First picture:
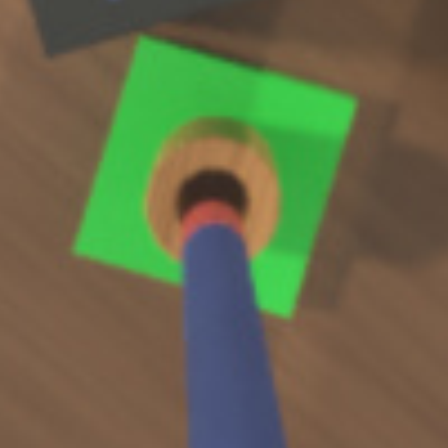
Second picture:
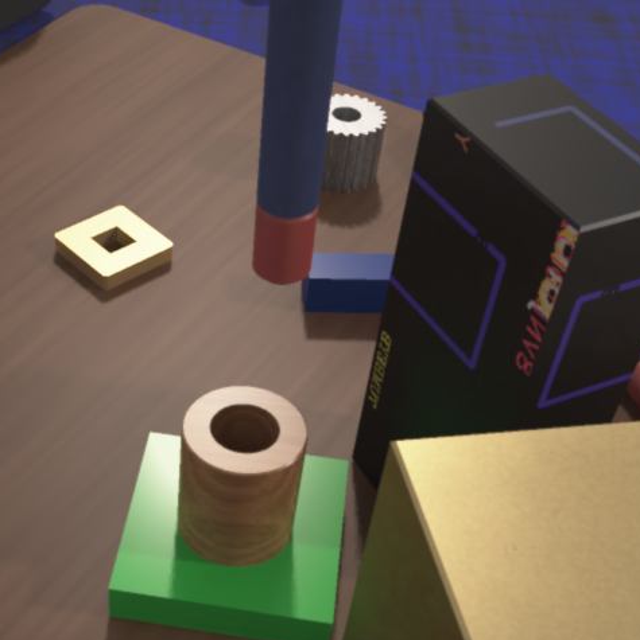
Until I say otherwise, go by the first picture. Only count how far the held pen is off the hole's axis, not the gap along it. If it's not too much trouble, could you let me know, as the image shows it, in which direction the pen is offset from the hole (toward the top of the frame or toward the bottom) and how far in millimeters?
Toward the top of the frame, 3.4 mm

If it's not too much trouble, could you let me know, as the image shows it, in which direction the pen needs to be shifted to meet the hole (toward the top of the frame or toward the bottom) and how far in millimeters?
Toward the bottom of the frame, 3.4 mm

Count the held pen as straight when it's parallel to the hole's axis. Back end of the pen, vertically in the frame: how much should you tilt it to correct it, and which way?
2°, up

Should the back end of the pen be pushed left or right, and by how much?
Left, 3°

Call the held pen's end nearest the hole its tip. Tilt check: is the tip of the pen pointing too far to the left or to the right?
left

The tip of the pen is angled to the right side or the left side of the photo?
It is angled to the left side.
